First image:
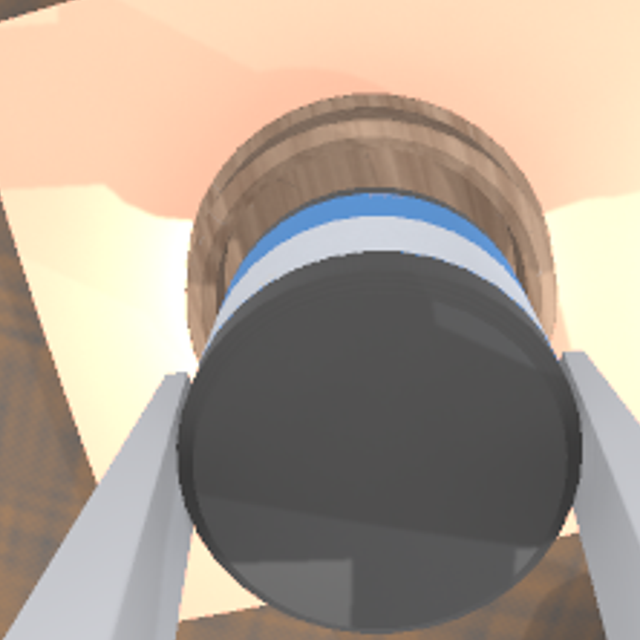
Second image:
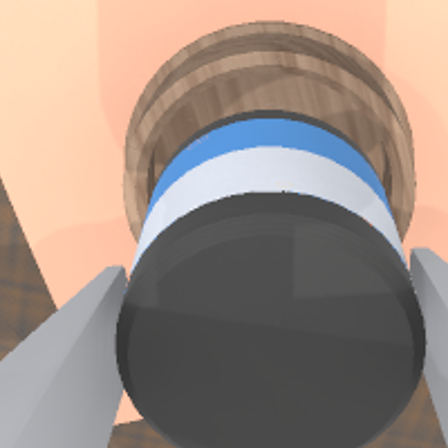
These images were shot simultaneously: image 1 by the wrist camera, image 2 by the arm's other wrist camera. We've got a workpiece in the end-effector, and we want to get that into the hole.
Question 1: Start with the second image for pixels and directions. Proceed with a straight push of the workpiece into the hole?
Yes. It's lined up and straight, so push it straight in.
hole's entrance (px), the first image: [371, 306]
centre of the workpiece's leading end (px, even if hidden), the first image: [374, 331]
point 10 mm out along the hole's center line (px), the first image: [372, 327]
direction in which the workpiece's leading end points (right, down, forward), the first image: [0.03, -0.16, 0.99]
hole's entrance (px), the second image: [269, 195]
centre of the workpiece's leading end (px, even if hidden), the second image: [268, 218]
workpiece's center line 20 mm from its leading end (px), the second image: [269, 272]
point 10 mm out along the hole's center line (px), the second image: [269, 217]
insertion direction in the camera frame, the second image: [-0.03, -0.51, 0.86]
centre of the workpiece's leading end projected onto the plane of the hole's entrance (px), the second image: [268, 194]
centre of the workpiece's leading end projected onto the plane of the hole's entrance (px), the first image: [373, 308]
